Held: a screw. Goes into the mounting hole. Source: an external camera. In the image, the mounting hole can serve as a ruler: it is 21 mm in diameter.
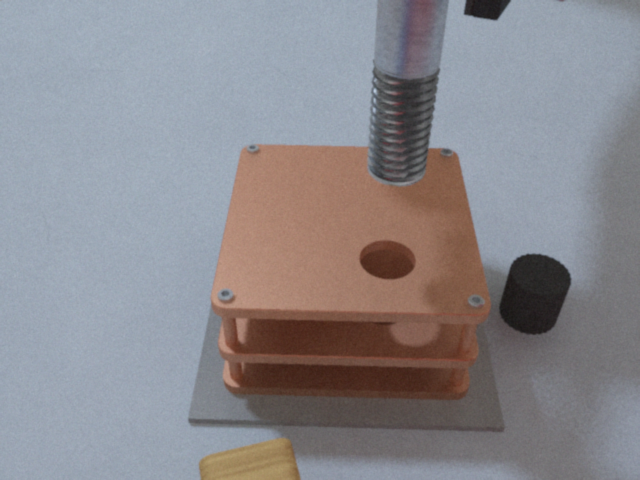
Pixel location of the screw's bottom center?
(396, 170)
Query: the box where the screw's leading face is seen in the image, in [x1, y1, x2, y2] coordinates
[368, 154, 423, 186]
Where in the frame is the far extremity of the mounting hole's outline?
(389, 240)
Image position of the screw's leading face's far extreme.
(397, 154)
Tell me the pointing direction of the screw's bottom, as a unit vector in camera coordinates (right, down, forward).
[-0.01, 0.74, 0.67]
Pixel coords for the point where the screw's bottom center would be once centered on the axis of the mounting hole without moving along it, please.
(396, 172)
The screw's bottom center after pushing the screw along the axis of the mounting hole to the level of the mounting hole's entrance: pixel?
(386, 256)
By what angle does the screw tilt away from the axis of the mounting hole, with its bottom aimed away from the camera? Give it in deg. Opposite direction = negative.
-1
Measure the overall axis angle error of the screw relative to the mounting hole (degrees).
1 degree
